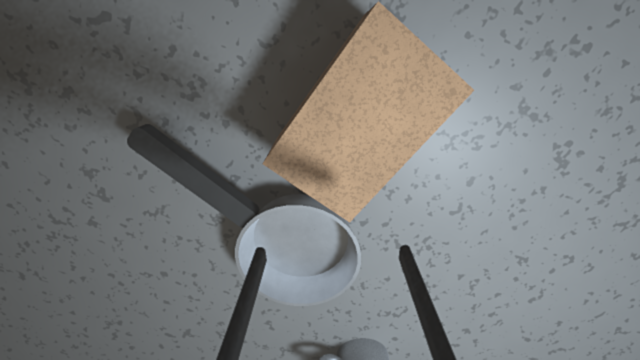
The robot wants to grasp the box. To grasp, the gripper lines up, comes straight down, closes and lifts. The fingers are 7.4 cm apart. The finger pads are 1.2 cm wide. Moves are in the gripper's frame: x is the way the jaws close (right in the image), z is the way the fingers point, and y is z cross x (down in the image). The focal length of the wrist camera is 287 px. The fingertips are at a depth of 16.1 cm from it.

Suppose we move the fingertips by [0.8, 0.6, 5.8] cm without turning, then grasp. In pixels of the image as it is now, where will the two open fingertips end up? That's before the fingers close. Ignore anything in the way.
[292, 210] and [391, 208]

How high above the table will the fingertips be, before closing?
7.3 cm

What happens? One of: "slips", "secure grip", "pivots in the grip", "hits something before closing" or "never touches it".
never touches it
